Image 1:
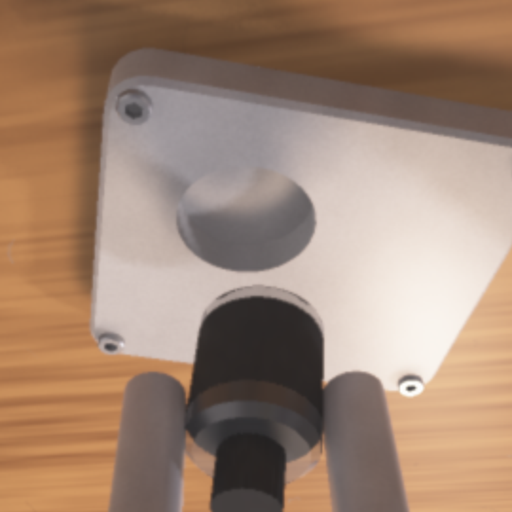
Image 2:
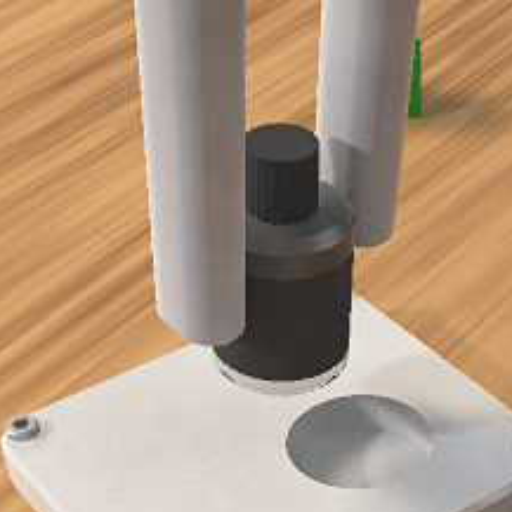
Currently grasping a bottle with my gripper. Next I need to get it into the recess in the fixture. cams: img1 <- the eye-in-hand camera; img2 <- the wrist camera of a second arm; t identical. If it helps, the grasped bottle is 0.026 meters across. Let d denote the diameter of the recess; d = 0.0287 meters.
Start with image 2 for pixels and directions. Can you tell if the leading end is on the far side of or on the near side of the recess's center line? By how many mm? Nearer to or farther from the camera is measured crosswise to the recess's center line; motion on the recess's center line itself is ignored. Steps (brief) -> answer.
Image 2: leading end at (280, 360), recess at (359, 440)
Image 1: leading end at (262, 325), recess at (245, 222)
Let g be the gap along the axis, d the offset away from image 2's camera, and s the offset to the right in image 2
s ≈ -14.0 mm
In image 2 it looks 16.1 mm out along the axis: 0.77 g + 0.64 d + 0.02 s = 16.1
In image 1 it looks 4.2 mm across the axis (right is positive): -0.66 d - 0.75 s = 4.2
Solving: g = 13.3 mm, d = 9.5 mm
So: Far side, 9.5 mm

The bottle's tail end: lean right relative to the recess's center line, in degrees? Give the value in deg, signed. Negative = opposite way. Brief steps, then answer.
Leading end at (280, 360)
30 mm back along its center line: (281, 224)
If it were straight, that would be at (266, 222)
The difference has a component of 14.6 px right
At about 5.68 px/mm, that's 14.6 / 5.68 = 2.6 mm
Its tail end leans asin(2.6 / 30) = 5° that way, so its leading end points left
So: 5

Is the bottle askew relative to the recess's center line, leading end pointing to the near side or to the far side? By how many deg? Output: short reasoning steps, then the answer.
Leading end at (280, 360)
30 mm back along its center line: (281, 224)
If it were straight, that would be at (266, 222)
The difference has a component of 2.0 px to the near side
At about 2.98 px/mm, that's 2.0 / 2.98 = 0.7 mm
Its tail end leans asin(0.7 / 30) = 1° that way, so its leading end points to the far side
So: Far side, 1°

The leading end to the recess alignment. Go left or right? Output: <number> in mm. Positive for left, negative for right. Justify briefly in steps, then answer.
Leading end at (280, 360), recess at (359, 440)
Gap along the axis ≈ 13.4 mm
Pushed straight in, it lands at (286, 414)
Its miss has a component of 70.9 px left
Scale that way ≈ 5.08 px/mm
Offset = 70.9 / 5.08 = 14.0 mm
So: -14.0
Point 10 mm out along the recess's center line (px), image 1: (244, 257)
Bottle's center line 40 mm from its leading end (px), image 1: (248, 482)
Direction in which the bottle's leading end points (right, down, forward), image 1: [0.09, -0.74, 0.66]
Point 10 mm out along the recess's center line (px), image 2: (357, 399)
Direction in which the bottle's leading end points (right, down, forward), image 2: [-0.06, 0.69, 0.72]
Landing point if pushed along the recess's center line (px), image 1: (263, 279)
